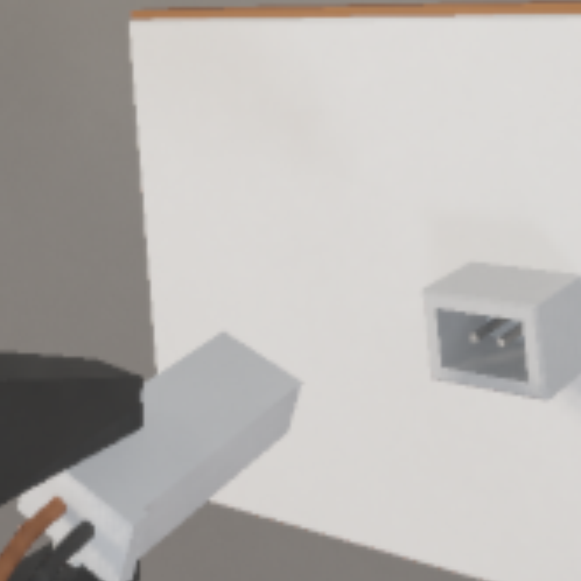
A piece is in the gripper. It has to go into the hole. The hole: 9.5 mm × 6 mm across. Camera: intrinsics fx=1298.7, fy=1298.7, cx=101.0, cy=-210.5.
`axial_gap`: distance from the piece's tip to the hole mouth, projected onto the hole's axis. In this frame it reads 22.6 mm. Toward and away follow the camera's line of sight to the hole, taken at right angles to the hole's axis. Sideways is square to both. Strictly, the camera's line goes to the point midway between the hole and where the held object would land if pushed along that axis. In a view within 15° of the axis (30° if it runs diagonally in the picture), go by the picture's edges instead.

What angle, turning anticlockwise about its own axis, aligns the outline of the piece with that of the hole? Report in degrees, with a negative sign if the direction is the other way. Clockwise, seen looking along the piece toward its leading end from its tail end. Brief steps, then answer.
Across its leading end, its midline runs from (218, 354) to (297, 406)
Matched to the hole, that would run from (217, 372) to (298, 386)
So it's rolled about 24° clockwise
Answer: 24
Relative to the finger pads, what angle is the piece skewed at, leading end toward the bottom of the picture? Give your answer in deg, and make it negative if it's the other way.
-3
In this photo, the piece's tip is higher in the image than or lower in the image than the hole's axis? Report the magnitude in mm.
Higher, 7.8 mm
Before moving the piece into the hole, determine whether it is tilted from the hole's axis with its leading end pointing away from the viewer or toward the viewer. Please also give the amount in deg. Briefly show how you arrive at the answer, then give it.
If it were straight, the piece would be seen about 40° from end-on
It's seen about 39° from end-on
Its tail end leans 40 - 39 = 1° toward the viewer, so its leading end points away from the viewer
Answer: Away, 1 deg
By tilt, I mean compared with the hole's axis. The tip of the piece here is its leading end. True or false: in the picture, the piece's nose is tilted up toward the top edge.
True
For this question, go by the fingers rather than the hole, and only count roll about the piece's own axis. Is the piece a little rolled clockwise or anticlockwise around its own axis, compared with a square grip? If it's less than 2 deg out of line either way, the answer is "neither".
Clockwise
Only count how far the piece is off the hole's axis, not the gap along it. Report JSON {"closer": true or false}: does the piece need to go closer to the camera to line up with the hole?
{"closer": true}
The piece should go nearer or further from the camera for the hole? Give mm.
Nearer, 9.4 mm.
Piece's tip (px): (257, 379)
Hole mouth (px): (481, 344)
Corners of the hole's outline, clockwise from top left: (435, 307), (522, 320), (529, 383), (441, 367)
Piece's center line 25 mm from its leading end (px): (96, 499)
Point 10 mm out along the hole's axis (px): (435, 375)
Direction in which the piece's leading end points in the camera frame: [0.61, -0.03, 0.79]
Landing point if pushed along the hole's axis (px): (374, 313)
